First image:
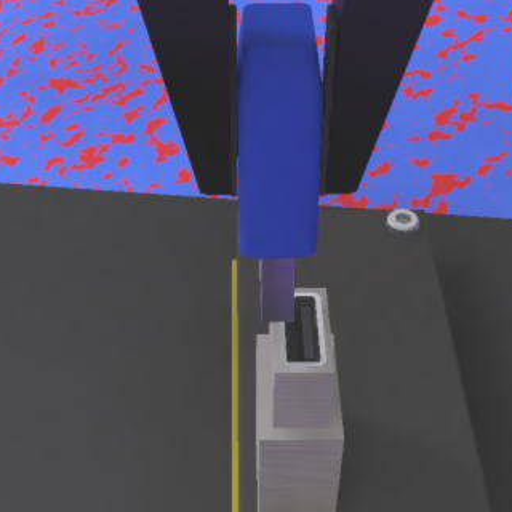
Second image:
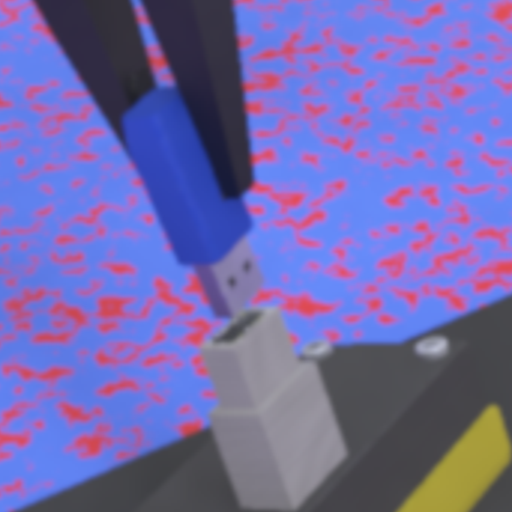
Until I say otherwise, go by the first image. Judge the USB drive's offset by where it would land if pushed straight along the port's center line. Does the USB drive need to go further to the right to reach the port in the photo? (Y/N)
Y
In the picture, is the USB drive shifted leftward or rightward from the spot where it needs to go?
It's shifted leftward.
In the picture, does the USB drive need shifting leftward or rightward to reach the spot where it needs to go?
It needs shifting rightward.
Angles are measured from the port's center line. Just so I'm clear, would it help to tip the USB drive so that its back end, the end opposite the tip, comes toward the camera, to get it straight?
Yes
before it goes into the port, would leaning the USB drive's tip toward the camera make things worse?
yes
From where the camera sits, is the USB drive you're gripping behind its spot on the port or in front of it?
Behind
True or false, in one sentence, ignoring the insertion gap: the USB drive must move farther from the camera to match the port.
False, it must not move farther from the camera.
